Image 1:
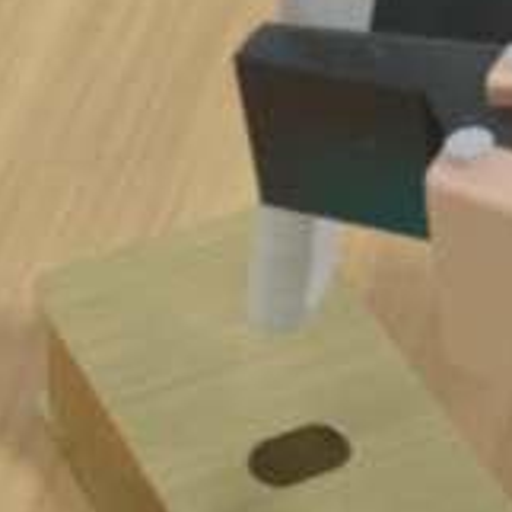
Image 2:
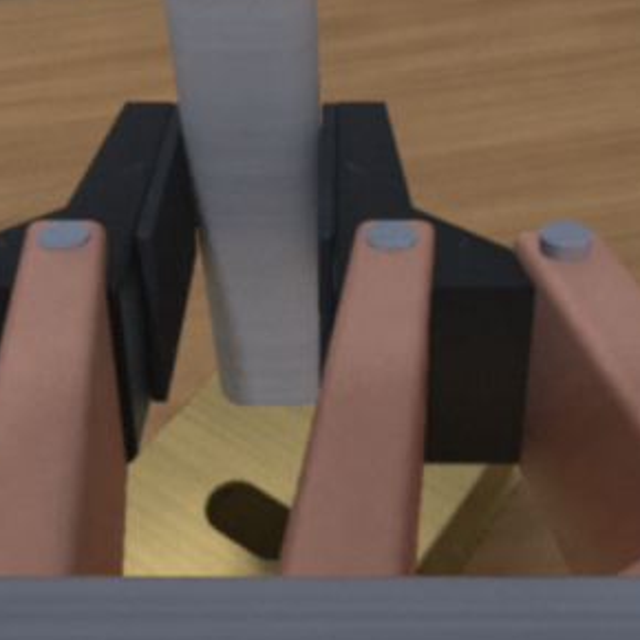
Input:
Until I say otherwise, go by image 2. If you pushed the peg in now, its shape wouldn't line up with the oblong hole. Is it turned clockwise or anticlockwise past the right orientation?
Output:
It's turned anticlockwise past it.
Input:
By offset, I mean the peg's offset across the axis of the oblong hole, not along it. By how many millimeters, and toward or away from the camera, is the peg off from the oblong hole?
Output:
6.2 mm away from the camera.
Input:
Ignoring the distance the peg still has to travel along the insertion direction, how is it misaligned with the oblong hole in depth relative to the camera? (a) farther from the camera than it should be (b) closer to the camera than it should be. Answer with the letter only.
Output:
a
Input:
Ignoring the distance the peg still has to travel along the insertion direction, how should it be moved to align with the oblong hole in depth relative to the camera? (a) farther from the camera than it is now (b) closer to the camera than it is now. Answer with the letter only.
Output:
b
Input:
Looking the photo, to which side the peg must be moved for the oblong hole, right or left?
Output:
Left
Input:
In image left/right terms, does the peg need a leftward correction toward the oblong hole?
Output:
Yes
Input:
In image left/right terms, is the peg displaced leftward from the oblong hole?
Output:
No
